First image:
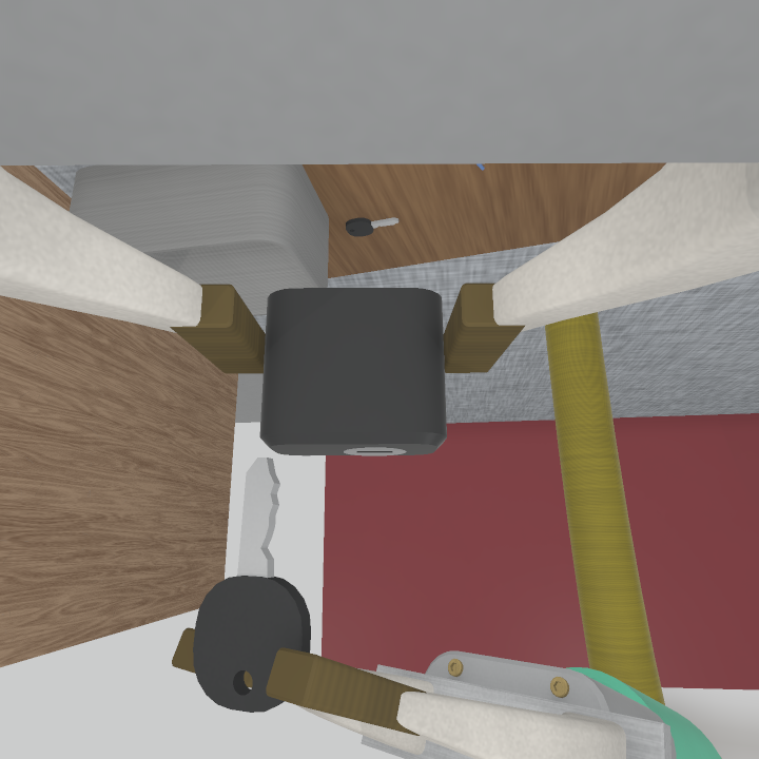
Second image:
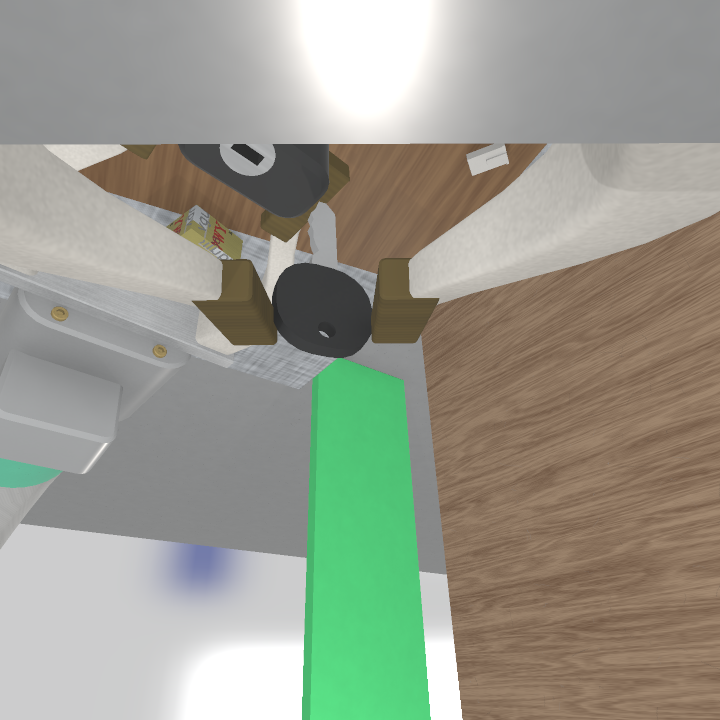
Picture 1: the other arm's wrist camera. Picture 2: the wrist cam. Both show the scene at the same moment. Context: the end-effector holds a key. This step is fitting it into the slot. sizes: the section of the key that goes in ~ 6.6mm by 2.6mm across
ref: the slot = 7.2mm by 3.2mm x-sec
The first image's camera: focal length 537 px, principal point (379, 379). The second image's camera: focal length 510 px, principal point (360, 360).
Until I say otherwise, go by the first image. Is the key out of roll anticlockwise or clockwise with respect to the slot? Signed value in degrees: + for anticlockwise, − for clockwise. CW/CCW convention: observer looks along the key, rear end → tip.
18
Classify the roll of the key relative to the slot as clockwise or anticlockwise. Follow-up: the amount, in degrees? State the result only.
anticlockwise, 18°
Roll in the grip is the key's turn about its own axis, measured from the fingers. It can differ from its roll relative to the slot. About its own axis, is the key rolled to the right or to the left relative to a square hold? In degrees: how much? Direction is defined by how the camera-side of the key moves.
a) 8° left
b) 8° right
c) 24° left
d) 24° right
d
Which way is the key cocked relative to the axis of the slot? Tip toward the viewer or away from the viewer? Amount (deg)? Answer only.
0°
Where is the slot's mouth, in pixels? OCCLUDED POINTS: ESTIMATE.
(374, 451)
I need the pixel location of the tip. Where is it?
(265, 458)
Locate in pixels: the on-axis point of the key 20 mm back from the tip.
(257, 563)
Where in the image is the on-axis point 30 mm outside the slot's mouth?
(375, 612)
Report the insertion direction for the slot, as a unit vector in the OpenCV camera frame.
[0.00, -0.97, 0.26]
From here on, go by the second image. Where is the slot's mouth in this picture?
(247, 152)
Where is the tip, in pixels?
(320, 206)
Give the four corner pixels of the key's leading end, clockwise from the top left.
(318, 201), (326, 203), (322, 211), (315, 208)
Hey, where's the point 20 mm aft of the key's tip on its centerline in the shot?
(322, 264)
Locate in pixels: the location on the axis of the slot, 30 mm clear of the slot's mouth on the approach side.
(235, 244)
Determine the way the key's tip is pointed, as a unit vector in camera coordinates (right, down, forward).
[-0.06, -0.84, 0.53]
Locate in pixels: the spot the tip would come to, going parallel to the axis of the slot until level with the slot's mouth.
(320, 203)
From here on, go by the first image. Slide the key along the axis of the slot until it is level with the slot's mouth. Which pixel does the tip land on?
(265, 452)
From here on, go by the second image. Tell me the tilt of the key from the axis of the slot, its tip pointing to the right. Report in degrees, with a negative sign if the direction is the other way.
-1
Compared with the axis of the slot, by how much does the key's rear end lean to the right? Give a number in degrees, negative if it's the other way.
1
